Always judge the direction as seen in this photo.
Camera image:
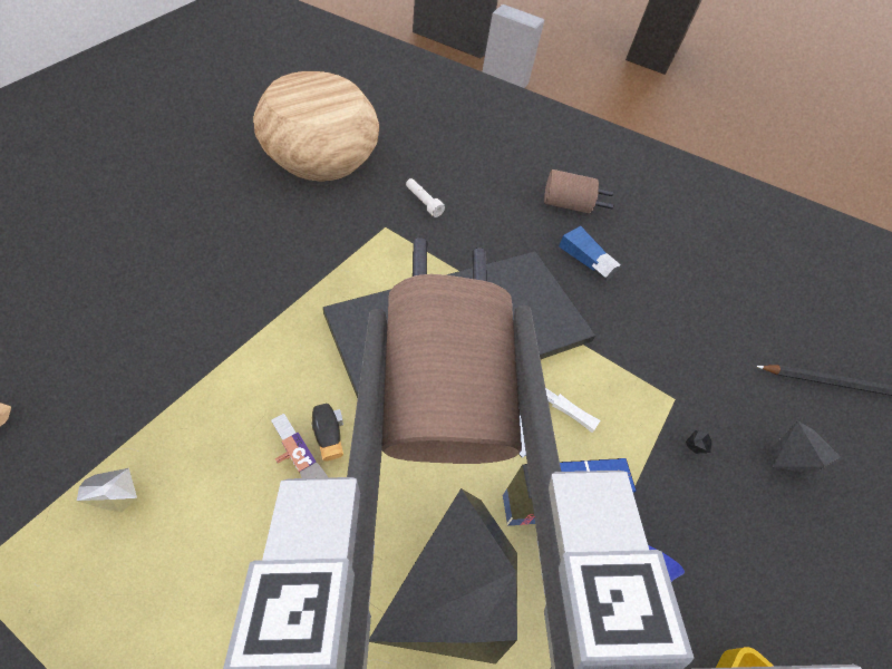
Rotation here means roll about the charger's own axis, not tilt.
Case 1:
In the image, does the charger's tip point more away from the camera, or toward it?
Away

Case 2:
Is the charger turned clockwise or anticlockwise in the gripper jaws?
Clockwise

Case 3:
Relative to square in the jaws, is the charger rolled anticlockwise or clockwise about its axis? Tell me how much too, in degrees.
Clockwise, 17°
